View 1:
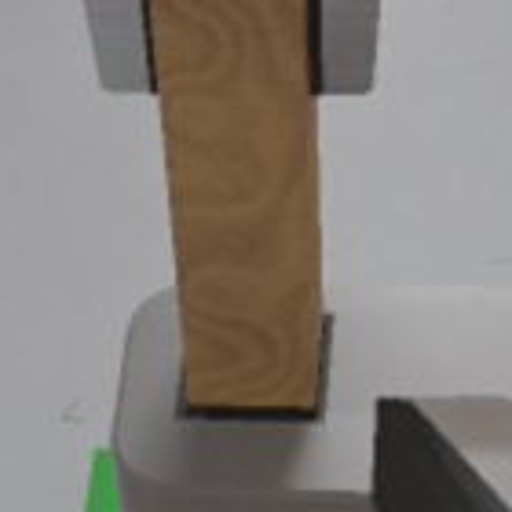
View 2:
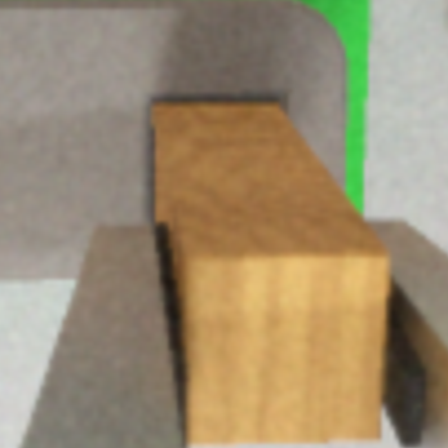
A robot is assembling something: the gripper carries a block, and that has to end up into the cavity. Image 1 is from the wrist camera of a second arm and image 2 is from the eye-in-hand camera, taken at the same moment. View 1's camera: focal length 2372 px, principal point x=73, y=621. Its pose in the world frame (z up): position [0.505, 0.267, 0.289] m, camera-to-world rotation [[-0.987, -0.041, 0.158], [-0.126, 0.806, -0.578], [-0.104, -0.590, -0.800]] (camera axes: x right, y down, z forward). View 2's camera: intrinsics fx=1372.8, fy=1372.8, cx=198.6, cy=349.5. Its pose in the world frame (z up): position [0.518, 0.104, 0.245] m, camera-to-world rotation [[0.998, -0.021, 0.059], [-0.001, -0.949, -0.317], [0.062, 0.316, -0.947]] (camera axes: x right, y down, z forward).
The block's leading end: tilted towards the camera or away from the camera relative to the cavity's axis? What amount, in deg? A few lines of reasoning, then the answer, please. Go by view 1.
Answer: If it were straight, the block would be seen about 43° from end-on
It's seen about 43° from end-on
Its rear end leans 43 - 43 = 0°
=> 0 degrees
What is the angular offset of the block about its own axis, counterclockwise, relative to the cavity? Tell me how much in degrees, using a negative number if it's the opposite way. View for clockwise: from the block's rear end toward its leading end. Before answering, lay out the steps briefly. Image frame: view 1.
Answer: Across its leading end, its midline runs from x=194, y=358 to x=319, y=361
Matched to the cavity, that would run from x=194, y=358 to x=319, y=361
So it's rolled about 0°
=> 0
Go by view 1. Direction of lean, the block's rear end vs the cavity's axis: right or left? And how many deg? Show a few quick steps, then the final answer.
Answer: Leading end at x=256, y=360
50 mm back along its center line: x=236, y=34
If it were straight, that would be at x=236, y=36
The difference has a component of 0.6 px right
At about 9.58 px/mm, that's 0.6 / 9.58 = 0.1 mm
Its rear end leans asin(0.1 / 50) = 0° that way
=> 0 degrees
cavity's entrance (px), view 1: x=255, y=365
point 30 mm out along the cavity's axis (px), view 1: x=243, y=183
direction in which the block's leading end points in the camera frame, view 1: [0.10, 0.59, 0.80]
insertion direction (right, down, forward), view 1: [0.10, 0.59, 0.80]
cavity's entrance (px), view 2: x=216, y=165
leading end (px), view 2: x=215, y=164
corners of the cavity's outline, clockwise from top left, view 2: x=152, y=101, x=280, y=100, x=278, y=225, x=153, y=227
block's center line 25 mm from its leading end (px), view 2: x=232, y=209
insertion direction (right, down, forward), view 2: [-0.06, -0.32, 0.95]
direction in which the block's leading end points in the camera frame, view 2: [-0.06, -0.32, 0.94]
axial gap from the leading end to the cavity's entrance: 1.2 mm
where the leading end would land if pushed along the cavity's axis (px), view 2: x=214, y=163
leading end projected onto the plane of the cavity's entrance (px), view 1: x=256, y=366
